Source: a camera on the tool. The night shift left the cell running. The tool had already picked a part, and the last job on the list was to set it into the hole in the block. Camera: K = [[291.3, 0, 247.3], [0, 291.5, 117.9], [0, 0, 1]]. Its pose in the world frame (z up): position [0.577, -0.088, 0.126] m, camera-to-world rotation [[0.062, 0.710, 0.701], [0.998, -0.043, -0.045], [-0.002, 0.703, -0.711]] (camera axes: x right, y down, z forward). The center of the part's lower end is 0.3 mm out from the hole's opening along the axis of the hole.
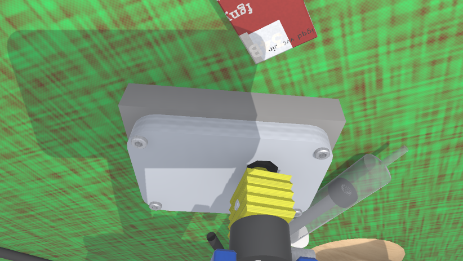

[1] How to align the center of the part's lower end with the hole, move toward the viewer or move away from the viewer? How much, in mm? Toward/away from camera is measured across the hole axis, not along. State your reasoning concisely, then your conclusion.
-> Tip at (258, 173), hole at (261, 170)
Gap along the axis ≈ 0.3 mm
Pushed straight in, it lands at (258, 172)
Its miss has a component of 2.2 px away from the viewer
Scale that way ≈ 1.41 px/mm
Offset = 2.2 / 1.41 = 1.6 mm
Answer: Toward, 1.6 mm
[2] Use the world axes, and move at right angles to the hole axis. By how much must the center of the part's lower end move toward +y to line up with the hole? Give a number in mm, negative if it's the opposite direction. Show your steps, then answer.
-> Move to the right ≈ 1.4 mm, along [0.01, 1.00, 0.00]
Move away from the viewer ≈ -1.5 mm, along [1.00, -0.01, 0.00]
y: 1.4 × 1.0 + -1.5 × -0.01 = 1.4 mm
Answer: 1.4
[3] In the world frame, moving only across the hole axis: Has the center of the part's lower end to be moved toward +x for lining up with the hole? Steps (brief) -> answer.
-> Move to the right ≈ 1.4 mm, along [0.01, 1.00, 0.00]
Move away from the viewer ≈ -1.5 mm, along [1.00, -0.01, 0.00]
x: 1.4 × 0.01 + -1.5 × 1.0 = -1.5 mm
Answer: No
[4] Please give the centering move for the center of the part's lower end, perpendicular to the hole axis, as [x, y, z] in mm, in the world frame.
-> [-1.5, 1.4, 0.0]
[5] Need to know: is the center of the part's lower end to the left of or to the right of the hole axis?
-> Left
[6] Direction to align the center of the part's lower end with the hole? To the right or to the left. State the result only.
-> Right
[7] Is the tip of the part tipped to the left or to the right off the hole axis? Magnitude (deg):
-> Right, 1°
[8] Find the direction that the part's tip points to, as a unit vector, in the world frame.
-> [-0.02, 0.01, -1.00]
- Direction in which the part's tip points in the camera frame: [0.01, -0.72, 0.69]
